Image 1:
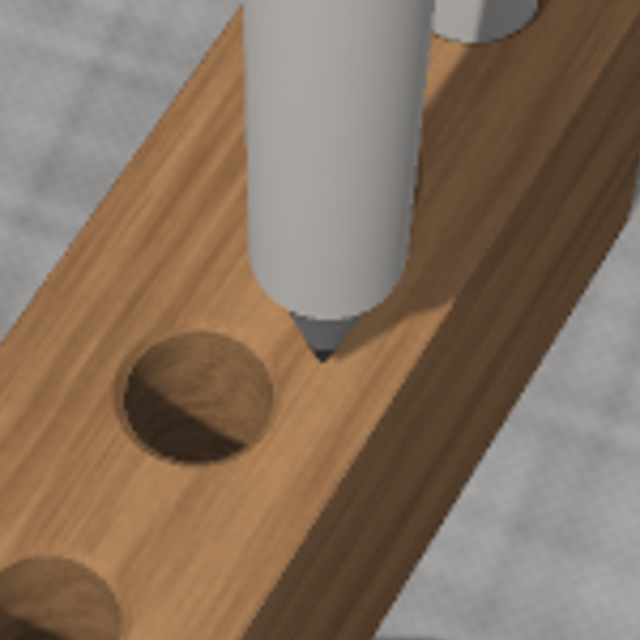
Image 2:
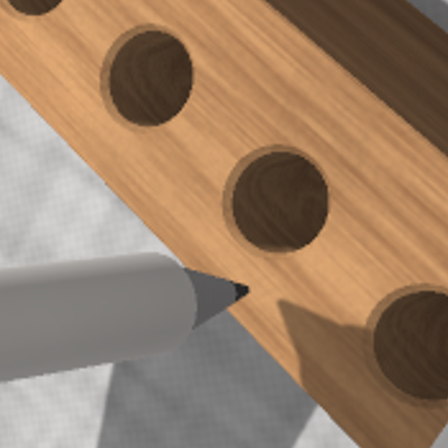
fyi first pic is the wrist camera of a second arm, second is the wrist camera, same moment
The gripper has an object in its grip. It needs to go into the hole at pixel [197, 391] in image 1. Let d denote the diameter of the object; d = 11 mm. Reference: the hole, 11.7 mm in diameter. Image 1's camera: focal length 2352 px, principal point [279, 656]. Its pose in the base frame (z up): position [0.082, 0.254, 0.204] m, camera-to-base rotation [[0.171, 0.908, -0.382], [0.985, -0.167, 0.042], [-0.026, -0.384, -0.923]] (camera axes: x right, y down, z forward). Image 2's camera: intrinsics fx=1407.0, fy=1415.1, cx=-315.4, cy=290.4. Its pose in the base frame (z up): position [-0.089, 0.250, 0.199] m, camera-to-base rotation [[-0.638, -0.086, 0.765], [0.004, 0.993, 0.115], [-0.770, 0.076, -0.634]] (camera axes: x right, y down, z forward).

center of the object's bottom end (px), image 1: [323, 355]
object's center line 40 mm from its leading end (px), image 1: [336, 64]
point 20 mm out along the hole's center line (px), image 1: [181, 251]
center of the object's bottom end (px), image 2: [245, 290]
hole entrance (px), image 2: [275, 203]
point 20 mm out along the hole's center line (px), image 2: [180, 210]
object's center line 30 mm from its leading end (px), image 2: [72, 314]
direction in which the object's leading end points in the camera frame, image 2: [0.82, -0.08, 0.57]
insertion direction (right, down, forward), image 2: [0.77, -0.08, 0.63]
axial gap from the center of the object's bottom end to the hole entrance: 0.41 cm
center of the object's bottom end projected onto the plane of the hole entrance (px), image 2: [263, 287]
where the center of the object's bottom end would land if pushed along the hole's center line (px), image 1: [323, 382]
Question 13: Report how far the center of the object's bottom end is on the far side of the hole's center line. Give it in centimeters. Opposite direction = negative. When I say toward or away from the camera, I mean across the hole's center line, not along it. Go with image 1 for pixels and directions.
0.01
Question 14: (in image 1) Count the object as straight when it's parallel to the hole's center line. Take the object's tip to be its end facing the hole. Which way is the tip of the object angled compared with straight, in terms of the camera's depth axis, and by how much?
Away from the camera, 4°
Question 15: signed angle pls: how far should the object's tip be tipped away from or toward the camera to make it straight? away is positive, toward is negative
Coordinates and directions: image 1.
-4°
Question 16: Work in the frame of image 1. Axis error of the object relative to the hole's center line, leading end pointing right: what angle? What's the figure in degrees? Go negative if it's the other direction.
-1
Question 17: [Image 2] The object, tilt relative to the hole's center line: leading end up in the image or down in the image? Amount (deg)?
0°
